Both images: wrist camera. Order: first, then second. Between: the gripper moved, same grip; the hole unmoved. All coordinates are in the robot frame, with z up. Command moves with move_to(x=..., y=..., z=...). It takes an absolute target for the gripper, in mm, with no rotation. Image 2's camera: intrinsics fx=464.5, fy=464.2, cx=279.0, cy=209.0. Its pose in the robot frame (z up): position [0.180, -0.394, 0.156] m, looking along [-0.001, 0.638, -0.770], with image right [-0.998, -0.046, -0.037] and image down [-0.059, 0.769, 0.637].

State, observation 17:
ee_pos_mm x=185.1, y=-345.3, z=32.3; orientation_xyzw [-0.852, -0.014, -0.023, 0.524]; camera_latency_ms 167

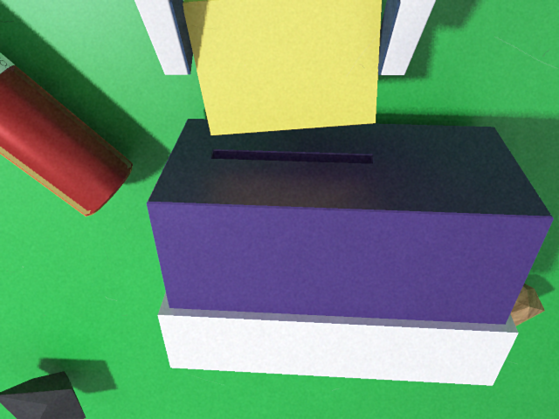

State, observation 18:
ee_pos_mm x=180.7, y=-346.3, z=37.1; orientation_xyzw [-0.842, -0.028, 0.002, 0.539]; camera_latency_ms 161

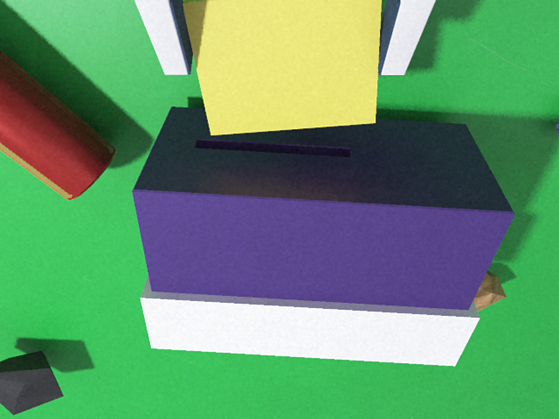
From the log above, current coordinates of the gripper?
x=180.7, y=-346.3, z=37.1
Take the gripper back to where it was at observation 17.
move_to(x=185.1, y=-345.3, z=32.3)
